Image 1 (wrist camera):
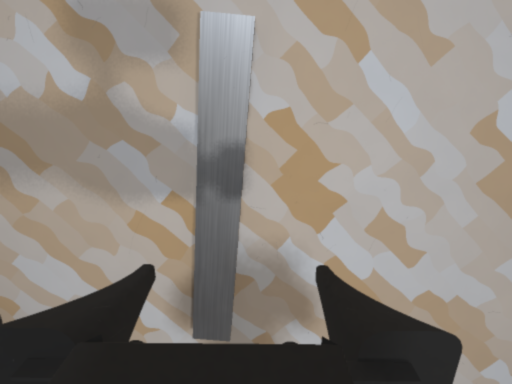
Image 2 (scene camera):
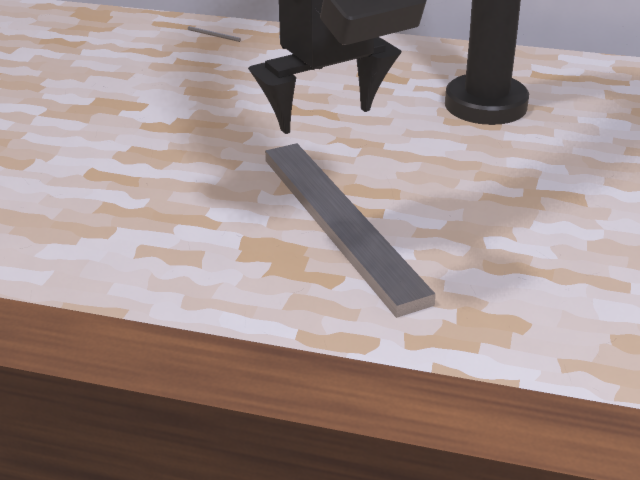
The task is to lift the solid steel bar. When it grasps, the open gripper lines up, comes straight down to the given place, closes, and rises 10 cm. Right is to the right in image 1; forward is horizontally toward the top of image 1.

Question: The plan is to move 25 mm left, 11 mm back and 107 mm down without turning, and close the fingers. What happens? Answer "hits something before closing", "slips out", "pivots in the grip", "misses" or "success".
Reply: success

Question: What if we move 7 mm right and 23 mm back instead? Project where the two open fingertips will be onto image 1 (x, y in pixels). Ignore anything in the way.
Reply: (176, 314) and (328, 315)

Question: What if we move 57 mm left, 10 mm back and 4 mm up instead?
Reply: (22, 294) and (182, 295)

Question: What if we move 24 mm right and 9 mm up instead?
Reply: (206, 285) and (379, 286)

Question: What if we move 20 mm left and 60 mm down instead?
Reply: (155, 216) and (265, 216)

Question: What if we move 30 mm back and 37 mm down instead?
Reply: (182, 279) and (300, 280)

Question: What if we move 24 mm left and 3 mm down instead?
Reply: (104, 267) and (260, 268)

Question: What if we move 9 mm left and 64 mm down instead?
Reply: (174, 213) and (282, 213)

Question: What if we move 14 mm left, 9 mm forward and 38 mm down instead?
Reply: (150, 217) and (277, 217)
